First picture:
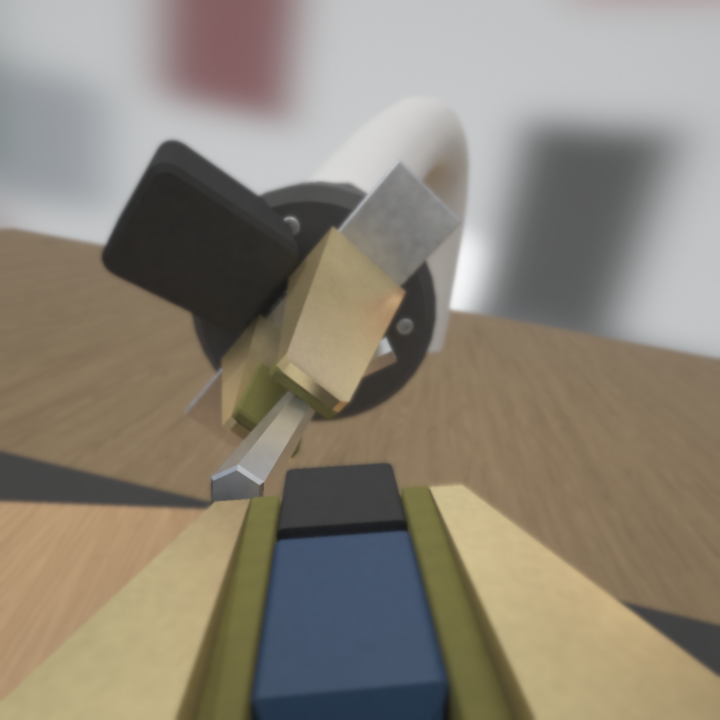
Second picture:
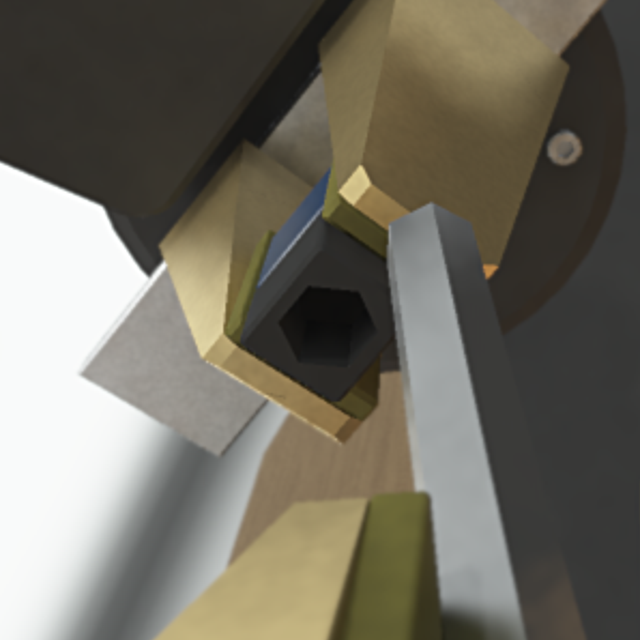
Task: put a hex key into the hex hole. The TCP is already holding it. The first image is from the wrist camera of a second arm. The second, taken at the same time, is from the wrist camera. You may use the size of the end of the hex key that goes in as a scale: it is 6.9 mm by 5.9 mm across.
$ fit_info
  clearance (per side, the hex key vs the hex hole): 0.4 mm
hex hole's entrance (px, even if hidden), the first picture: [341, 504]
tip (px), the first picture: [235, 495]
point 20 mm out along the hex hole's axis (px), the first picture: [336, 419]
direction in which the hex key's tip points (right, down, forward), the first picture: [-0.04, 0.15, -0.99]
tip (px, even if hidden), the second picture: [428, 240]
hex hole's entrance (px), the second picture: [328, 327]
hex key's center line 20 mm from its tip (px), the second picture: [464, 421]
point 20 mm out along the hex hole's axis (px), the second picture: [309, 470]
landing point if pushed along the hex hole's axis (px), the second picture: [426, 223]
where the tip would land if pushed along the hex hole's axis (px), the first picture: [228, 517]
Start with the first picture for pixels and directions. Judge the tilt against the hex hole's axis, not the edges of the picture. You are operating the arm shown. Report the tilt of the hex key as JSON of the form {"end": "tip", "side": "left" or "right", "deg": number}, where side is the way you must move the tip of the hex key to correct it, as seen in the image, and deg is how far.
{"end": "tip", "side": "right", "deg": 8}
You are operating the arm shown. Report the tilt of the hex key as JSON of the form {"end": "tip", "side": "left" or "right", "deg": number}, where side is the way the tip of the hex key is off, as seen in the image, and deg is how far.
{"end": "tip", "side": "left", "deg": 8}
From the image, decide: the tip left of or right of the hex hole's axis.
left
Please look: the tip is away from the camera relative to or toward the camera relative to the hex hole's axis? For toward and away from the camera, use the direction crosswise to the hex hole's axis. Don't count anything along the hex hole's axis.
away
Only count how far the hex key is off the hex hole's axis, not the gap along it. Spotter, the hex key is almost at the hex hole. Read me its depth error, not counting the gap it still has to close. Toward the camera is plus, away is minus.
-3 mm
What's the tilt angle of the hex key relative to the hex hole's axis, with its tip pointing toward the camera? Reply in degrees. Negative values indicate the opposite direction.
8
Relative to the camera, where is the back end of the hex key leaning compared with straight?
Away from the camera
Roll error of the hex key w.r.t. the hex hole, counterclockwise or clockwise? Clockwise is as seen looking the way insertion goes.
clockwise
